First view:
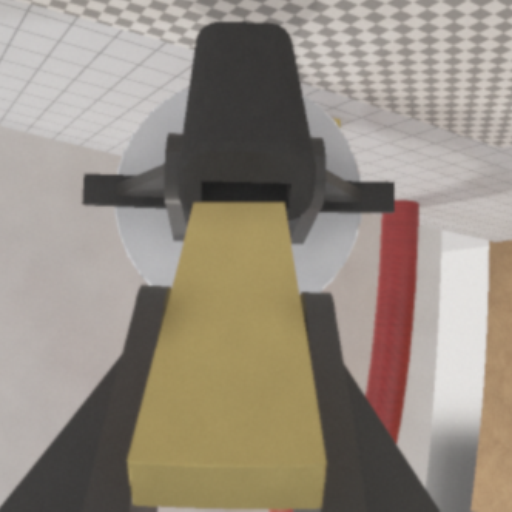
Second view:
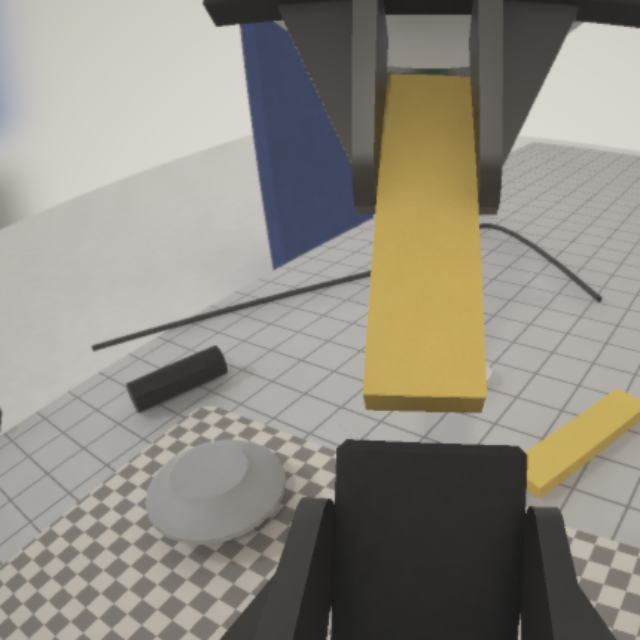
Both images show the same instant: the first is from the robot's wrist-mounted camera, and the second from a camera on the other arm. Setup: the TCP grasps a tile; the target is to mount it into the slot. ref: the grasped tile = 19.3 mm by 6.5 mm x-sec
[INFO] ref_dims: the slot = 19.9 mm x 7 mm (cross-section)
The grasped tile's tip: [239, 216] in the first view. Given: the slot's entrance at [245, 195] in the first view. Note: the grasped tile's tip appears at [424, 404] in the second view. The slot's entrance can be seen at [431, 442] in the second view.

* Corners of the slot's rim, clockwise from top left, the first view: [201, 180], [291, 183], [289, 208], [201, 206]
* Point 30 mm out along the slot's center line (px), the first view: [247, 292]
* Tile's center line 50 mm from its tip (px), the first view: [233, 334]
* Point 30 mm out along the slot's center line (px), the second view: [438, 263]
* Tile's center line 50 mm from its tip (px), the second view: [427, 176]
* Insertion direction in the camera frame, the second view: [-0.04, 0.99, -0.13]
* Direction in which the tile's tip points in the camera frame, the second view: [-0.02, 0.89, -0.46]
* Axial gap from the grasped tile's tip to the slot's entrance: 6.1 mm
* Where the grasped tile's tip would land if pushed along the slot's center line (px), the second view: [422, 442]
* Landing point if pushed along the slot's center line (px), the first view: [238, 199]

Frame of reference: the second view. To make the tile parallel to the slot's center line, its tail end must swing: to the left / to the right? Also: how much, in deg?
Right, 1°

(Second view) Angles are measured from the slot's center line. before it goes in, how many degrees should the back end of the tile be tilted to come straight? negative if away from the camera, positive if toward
+20°

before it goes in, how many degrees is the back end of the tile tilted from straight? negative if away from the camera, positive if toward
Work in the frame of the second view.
-20°

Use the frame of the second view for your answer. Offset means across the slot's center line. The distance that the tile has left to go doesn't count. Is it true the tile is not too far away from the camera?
Yes

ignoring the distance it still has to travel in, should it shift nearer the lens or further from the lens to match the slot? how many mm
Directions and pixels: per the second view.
further from the lens, 1.3 mm

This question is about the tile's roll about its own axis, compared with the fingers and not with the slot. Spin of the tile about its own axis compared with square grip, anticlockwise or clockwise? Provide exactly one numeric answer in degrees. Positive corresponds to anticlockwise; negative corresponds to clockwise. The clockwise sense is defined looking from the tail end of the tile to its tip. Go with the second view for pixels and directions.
2

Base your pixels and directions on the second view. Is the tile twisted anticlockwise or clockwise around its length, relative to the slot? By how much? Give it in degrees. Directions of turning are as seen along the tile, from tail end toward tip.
Anticlockwise, 2°

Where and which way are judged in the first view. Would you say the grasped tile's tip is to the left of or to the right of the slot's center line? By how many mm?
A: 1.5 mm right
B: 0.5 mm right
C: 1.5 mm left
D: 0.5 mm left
C

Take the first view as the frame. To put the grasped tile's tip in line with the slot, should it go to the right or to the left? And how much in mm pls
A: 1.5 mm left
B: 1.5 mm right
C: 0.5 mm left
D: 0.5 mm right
B
